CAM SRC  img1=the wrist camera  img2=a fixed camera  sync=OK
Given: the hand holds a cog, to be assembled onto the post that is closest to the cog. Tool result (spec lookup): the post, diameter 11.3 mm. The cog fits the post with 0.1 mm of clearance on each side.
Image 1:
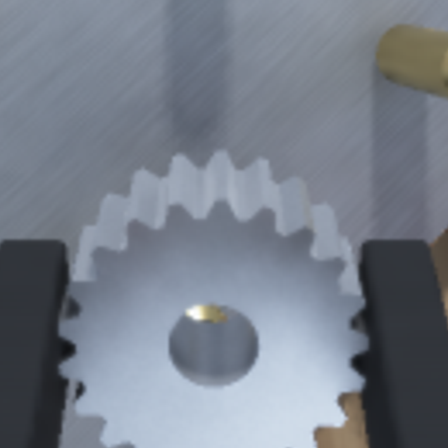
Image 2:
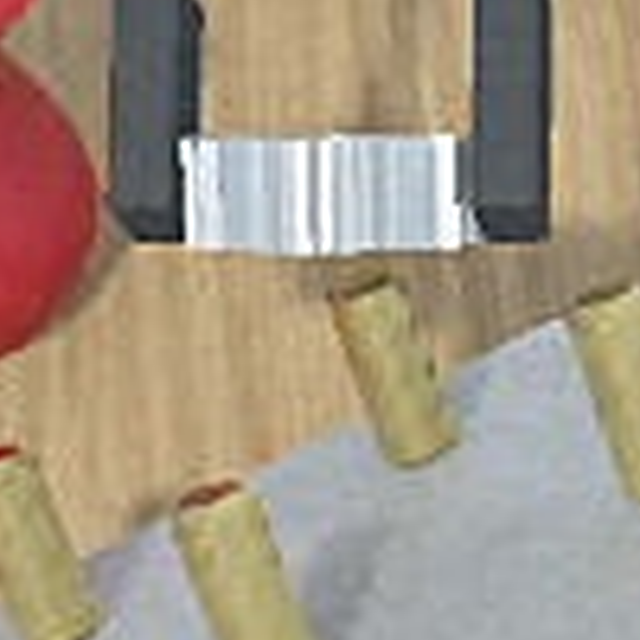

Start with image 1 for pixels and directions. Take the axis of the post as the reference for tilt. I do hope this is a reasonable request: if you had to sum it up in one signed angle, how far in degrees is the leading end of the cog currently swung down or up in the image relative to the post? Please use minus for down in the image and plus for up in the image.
+12°
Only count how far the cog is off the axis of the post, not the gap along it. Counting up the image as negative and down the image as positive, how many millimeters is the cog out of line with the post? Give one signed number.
-11.9 mm
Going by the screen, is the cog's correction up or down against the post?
The correction is down on the screen.
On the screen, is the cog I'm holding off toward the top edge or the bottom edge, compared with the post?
top
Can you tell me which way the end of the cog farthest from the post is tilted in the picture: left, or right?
Left
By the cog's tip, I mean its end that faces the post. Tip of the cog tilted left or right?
Right
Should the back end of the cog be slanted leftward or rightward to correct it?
It should be slanted rightward.
